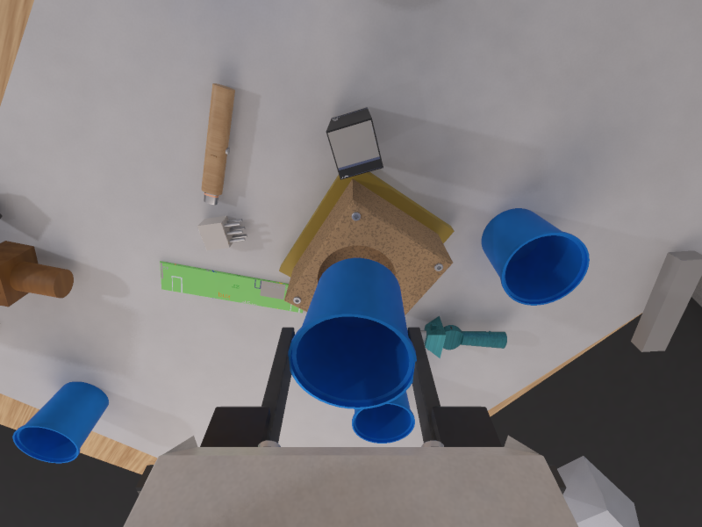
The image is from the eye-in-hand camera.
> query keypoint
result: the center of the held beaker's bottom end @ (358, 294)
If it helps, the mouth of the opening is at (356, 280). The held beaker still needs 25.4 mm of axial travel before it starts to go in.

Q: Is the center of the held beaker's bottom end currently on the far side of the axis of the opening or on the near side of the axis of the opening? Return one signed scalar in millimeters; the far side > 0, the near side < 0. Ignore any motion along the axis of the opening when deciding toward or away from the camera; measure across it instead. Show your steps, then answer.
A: Leading end at (358, 294), opening at (356, 280)
Gap along the axis ≈ 25.4 mm
Pushed straight in, it lands at (357, 266)
Its miss has a component of 14.4 px to the near side
Scale that way ≈ 1.66 px/mm
Offset = 14.4 / 1.66 = 8.7 mm
Answer: -8.7
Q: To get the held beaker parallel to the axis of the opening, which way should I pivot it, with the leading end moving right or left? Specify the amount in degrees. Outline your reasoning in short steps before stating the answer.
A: Leading end at (358, 294)
30 mm back along its center line: (354, 340)
If it were straight, that would be at (360, 341)
The difference has a component of 6.0 px left
At about 2.7 px/mm, that's 6.0 / 2.7 = 2.2 mm
Its rear end leans asin(2.2 / 30) = 4° that way, so its leading end points right
Answer: Left, 4°
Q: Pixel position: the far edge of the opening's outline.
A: (357, 312)
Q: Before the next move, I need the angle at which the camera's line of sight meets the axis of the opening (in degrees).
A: 32°
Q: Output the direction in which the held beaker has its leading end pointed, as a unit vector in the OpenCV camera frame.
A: [0.07, -0.49, 0.87]
